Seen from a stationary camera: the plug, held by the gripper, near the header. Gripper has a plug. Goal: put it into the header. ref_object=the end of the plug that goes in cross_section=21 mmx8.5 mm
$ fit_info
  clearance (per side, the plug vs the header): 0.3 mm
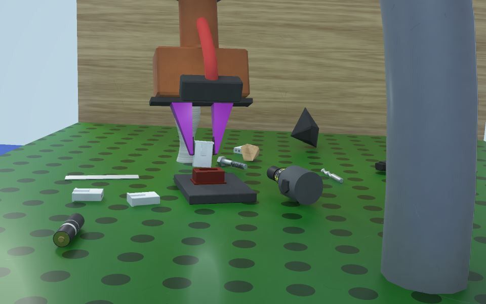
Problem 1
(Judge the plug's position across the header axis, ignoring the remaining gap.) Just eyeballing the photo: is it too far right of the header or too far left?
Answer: It's too far left.
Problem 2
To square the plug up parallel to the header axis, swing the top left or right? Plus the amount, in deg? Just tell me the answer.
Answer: Left, 3 deg
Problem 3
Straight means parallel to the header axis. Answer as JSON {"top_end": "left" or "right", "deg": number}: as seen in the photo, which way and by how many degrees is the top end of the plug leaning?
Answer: {"top_end": "right", "deg": 3}
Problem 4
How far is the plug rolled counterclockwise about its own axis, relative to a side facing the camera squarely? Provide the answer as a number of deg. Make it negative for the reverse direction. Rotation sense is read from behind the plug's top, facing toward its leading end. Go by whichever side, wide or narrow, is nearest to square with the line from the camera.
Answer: 12
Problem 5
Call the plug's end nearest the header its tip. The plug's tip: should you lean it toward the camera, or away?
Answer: away
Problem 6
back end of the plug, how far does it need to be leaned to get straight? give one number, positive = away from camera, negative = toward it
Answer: -5°
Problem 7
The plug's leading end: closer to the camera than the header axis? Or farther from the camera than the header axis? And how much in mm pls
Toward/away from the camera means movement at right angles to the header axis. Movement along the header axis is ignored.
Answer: Can't tell exactly from this view: probably between 12.0 mm closer and 10.0 mm farther. A closer look or another angle would help.
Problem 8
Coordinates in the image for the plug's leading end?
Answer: (201, 166)
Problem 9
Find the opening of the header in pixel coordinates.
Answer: (208, 169)
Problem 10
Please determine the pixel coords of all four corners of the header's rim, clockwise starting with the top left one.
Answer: (198, 168), (216, 168), (218, 170), (200, 170)
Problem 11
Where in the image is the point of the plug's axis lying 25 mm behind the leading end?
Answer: (203, 145)
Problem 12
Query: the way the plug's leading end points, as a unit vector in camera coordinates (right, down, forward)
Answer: [-0.09, 0.99, 0.09]
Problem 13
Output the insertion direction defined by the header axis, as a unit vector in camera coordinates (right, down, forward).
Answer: [-0.04, 0.98, 0.19]
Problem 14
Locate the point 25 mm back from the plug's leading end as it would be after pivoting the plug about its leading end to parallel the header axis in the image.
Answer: (202, 145)
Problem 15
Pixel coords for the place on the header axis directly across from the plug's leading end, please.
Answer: (208, 168)
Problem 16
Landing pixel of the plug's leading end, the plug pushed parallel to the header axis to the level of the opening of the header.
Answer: (201, 167)
